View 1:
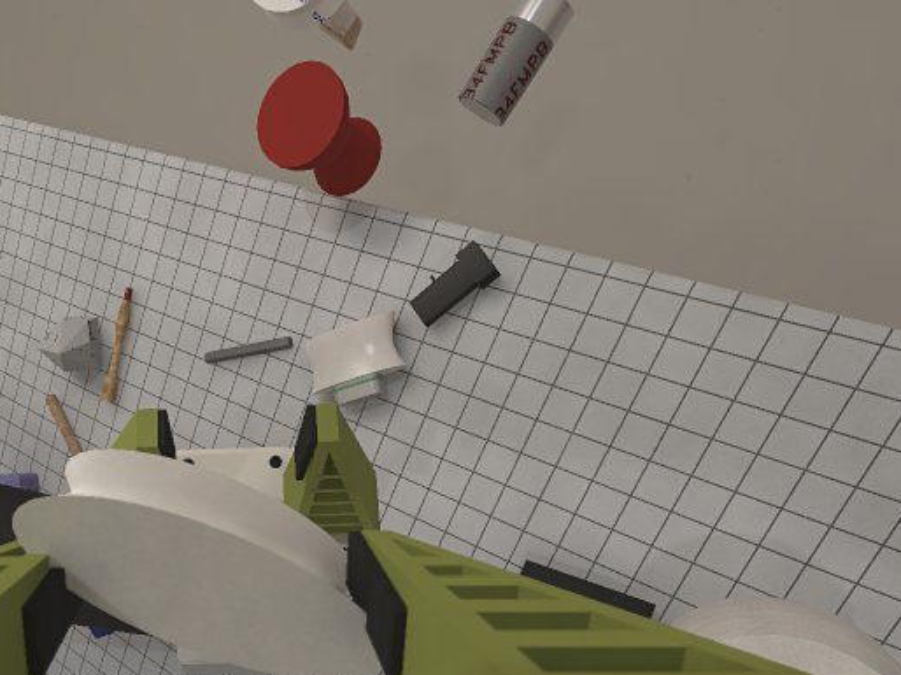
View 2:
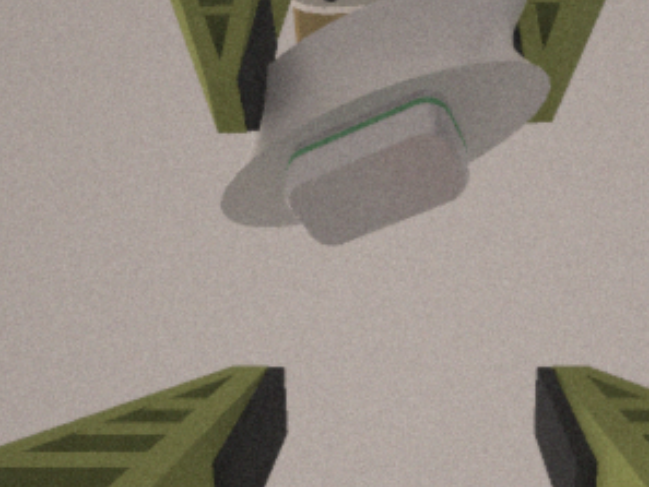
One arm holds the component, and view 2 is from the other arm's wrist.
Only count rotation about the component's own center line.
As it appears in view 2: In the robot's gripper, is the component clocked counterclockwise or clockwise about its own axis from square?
Counterclockwise
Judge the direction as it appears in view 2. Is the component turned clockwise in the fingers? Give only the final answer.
No
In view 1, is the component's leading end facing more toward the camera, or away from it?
Away
